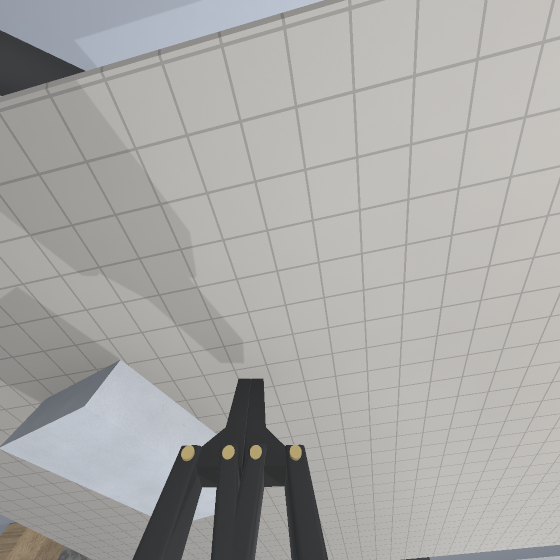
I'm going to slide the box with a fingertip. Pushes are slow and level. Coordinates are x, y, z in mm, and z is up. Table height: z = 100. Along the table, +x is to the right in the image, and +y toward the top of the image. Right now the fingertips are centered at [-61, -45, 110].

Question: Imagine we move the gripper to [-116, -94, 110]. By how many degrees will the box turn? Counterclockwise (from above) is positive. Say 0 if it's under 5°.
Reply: 0
